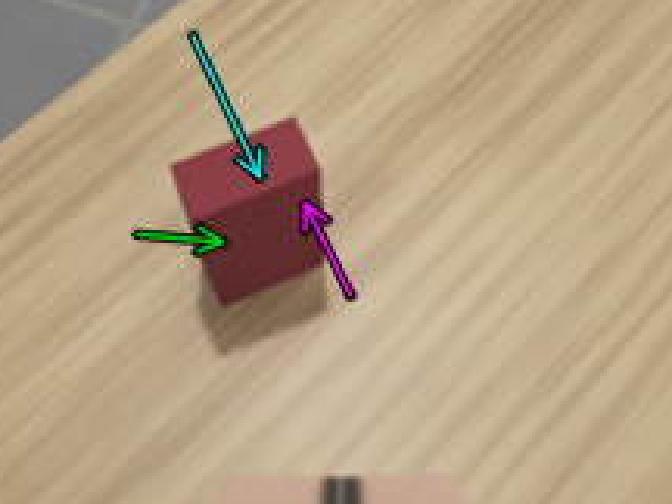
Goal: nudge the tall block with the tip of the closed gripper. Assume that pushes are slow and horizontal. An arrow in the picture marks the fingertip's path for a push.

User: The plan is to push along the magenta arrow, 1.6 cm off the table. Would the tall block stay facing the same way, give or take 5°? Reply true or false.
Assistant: false
